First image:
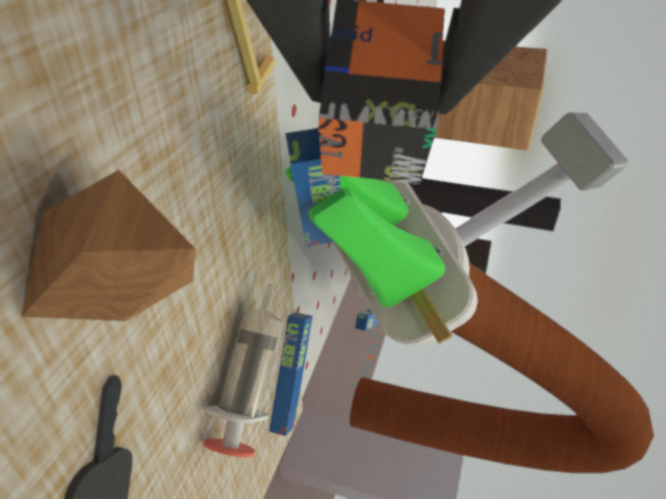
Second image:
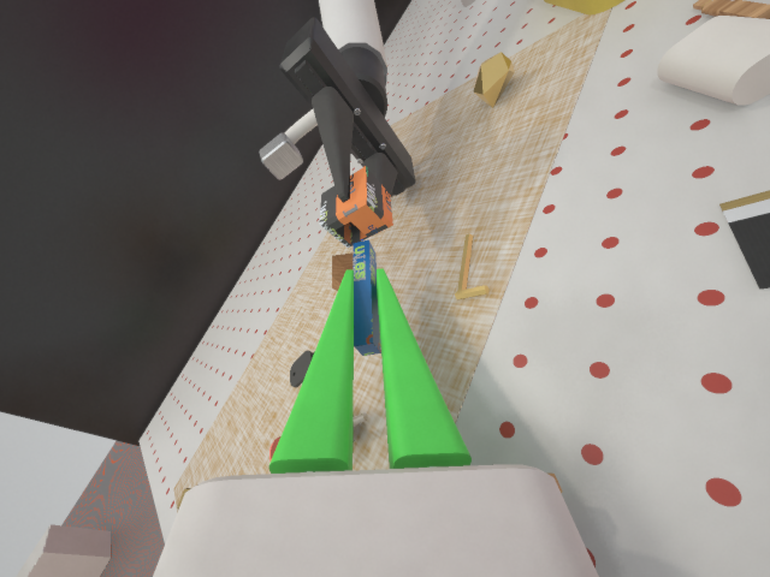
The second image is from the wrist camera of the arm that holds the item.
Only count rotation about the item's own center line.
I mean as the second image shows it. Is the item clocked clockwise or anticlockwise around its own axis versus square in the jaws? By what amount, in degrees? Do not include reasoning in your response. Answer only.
Anticlockwise, 17.8°
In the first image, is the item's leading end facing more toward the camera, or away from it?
Toward
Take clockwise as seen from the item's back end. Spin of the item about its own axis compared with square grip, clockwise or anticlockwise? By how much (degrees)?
Anticlockwise, 17.8°
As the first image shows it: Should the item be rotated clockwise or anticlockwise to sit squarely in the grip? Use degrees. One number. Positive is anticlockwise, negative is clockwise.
17.8
